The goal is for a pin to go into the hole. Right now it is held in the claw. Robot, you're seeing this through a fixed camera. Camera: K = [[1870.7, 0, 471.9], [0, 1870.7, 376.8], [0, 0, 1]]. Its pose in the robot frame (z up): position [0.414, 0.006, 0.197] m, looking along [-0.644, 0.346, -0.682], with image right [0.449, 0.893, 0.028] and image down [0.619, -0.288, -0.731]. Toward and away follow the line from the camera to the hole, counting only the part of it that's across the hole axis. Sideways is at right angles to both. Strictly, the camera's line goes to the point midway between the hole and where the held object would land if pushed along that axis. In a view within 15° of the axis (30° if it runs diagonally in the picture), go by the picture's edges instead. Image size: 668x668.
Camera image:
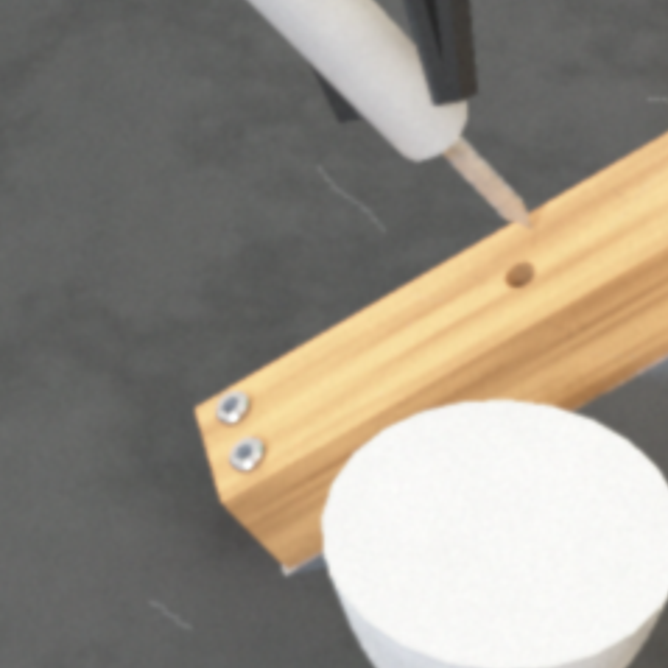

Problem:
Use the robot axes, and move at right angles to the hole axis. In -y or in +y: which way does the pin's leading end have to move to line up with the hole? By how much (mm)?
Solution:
-y, 5 mm

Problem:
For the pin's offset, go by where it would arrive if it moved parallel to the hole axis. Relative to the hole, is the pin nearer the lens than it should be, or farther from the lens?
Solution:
Farther

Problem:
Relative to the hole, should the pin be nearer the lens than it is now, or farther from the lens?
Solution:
Nearer

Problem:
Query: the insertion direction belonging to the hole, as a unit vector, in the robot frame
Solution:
[0.08, 0.45, -0.89]

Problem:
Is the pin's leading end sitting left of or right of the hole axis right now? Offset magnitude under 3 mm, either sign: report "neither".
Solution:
right

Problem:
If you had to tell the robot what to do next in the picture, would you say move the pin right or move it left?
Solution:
I'd say move it left.

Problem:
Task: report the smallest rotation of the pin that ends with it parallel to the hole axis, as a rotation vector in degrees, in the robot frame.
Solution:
[-9, 0, -1]

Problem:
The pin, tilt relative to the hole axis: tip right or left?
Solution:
right

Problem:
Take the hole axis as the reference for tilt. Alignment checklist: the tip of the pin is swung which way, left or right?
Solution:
right

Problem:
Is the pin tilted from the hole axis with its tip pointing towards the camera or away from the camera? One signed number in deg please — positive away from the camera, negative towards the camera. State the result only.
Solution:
+1
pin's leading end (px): (531, 227)
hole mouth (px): (520, 275)
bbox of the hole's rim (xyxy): [504, 261, 535, 288]
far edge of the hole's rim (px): (514, 265)
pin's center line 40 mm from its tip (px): (361, 51)
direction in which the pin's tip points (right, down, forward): [0.53, 0.46, 0.71]
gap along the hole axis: 1 mm
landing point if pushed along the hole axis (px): (533, 230)
